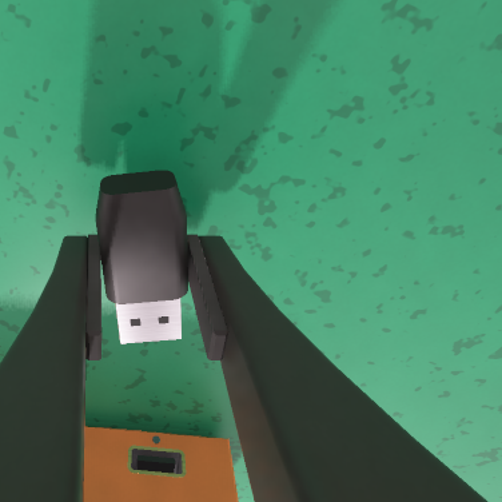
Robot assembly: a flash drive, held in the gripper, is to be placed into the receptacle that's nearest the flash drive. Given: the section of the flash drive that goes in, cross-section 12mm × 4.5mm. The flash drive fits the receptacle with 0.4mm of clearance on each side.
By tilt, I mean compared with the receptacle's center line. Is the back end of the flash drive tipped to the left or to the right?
left
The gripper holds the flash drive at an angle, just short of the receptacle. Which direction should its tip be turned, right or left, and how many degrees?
Left, 7 degrees
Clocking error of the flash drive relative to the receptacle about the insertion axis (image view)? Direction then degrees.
CCW 5 deg
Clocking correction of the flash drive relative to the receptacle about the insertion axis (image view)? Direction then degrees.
CW 5 deg
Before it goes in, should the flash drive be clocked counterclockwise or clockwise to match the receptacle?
clockwise
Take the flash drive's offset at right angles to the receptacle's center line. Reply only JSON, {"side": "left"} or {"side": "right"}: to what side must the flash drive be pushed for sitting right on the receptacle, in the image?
{"side": "right"}
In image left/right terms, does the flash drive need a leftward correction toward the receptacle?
No
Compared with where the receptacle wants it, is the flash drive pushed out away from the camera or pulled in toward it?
Pulled in
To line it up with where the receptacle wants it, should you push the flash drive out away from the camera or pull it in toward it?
Push out
